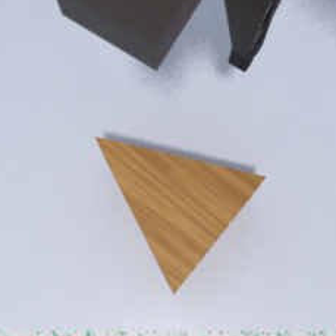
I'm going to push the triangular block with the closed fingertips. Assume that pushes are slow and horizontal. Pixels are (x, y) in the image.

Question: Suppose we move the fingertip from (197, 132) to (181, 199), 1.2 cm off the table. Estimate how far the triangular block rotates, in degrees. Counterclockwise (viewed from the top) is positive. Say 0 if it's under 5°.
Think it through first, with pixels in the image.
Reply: In the image, it goes mostly down.
The center of mass is at (177, 210).
The push's line passes through the center of mass.
Pushing down, through the center of mass, slides it with almost no turn.
Answer: 0
